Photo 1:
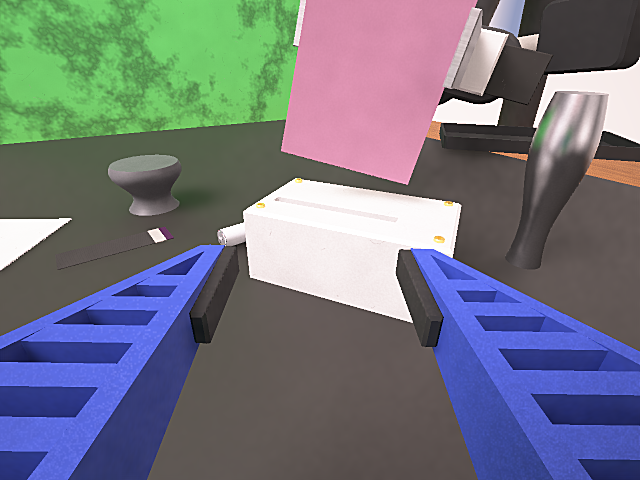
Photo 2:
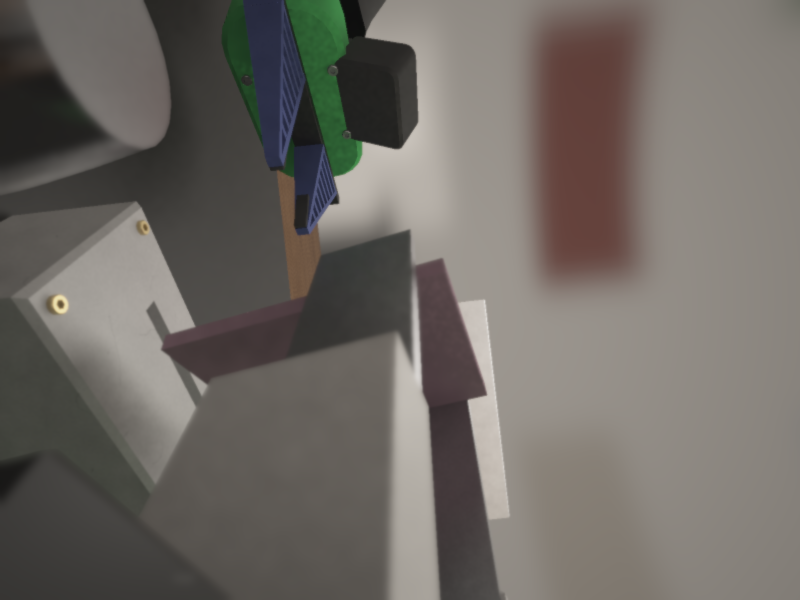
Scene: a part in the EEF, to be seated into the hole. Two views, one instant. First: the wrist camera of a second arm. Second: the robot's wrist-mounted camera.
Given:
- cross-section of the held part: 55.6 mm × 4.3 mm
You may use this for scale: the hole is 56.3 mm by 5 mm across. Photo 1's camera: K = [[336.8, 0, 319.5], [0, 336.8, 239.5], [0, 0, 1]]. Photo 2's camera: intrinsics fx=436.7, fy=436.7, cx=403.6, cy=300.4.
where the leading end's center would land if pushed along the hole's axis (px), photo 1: (342, 201)
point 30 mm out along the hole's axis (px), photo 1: (334, 137)
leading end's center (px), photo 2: (232, 396)
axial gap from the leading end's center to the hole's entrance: 16.1 mm

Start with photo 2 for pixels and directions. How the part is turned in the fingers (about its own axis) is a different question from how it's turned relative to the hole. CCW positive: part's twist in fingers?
+16°

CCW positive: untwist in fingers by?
-16°
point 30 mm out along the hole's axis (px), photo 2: (288, 371)

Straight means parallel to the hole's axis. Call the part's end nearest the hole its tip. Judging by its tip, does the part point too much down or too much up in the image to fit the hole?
down

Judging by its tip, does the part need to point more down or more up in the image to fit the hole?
up
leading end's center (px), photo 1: (344, 166)

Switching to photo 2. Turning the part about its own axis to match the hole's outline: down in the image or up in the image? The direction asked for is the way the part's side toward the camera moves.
up

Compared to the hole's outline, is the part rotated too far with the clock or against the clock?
against
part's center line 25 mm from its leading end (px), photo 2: (314, 376)

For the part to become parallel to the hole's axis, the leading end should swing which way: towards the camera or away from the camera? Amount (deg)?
10 degrees towards
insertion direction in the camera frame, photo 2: [-0.99, 0.11, 0.01]

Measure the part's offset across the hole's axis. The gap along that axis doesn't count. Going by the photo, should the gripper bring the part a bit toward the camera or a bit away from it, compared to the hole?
A bit away from the camera, 7.9 mm.

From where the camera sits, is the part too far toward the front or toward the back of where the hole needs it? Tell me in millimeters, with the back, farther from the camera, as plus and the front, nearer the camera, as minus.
-7.9 mm
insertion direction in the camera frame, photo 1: [-0.01, 0.88, 0.48]
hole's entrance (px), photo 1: (332, 208)
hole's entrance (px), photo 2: (189, 382)
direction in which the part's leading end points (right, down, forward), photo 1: [-0.22, 0.84, 0.50]
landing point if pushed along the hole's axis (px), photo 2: (175, 402)
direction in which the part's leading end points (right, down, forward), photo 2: [-0.95, 0.25, 0.17]

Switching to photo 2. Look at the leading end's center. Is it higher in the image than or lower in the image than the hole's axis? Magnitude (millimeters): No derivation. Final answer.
5.2 mm lower
